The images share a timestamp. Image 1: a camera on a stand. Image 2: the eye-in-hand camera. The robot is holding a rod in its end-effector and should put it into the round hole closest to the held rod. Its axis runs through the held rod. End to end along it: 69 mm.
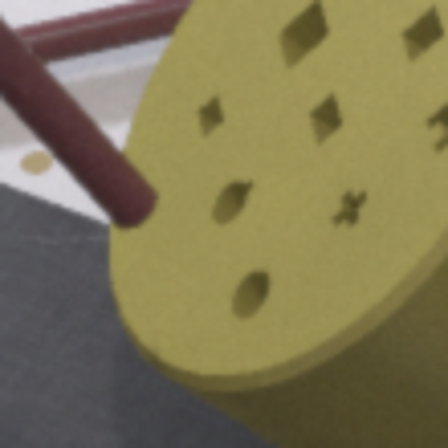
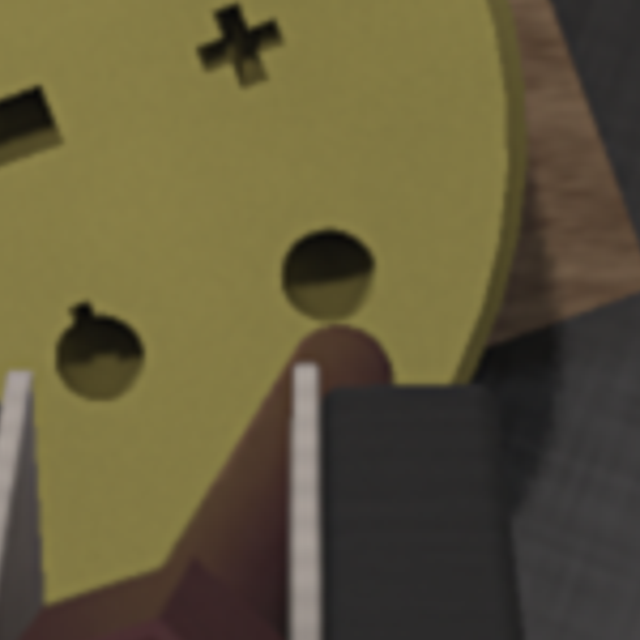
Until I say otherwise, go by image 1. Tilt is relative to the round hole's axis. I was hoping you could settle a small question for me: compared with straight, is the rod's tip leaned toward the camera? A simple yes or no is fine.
No
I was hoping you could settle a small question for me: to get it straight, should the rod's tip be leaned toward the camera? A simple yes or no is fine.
Yes
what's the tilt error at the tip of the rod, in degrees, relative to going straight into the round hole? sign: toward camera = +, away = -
-2°
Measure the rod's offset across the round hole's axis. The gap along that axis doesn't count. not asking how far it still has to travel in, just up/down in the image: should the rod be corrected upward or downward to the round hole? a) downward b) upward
a
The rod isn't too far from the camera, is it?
No, it isn't.
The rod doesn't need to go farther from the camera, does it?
Yes, it does.
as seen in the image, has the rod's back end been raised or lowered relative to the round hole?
it's been raised.
